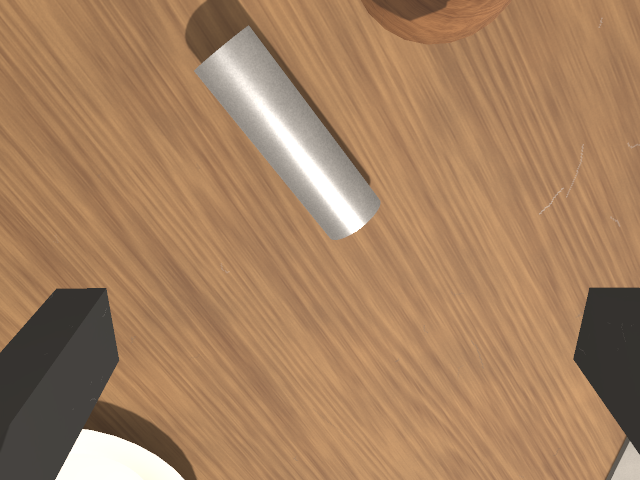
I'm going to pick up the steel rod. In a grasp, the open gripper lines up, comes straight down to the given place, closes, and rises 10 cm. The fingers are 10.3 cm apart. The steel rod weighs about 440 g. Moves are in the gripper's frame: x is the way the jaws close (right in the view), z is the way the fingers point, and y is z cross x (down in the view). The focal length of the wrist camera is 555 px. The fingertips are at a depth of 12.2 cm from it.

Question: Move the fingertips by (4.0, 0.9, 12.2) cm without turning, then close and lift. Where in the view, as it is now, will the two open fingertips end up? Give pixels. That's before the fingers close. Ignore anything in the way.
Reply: (304, 184) and (545, 184)

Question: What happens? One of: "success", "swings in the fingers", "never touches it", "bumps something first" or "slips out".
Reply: bumps something first
